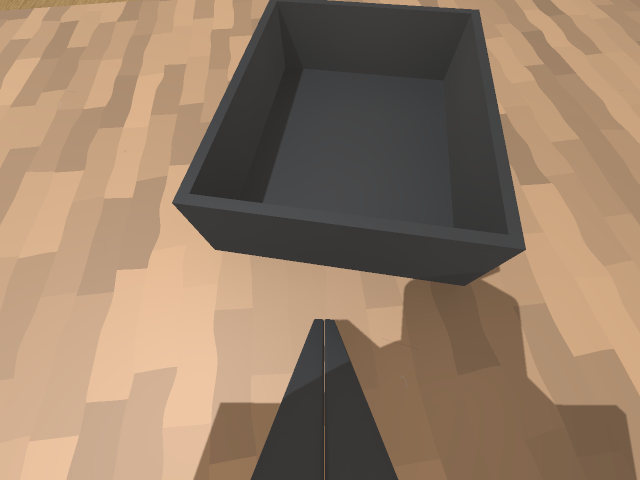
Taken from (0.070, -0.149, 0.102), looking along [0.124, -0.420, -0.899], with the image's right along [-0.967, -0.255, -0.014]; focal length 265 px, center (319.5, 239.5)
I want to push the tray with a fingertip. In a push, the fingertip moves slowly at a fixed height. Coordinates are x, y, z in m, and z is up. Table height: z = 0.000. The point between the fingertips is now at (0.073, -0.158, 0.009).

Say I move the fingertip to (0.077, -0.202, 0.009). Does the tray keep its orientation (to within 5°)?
Yes.
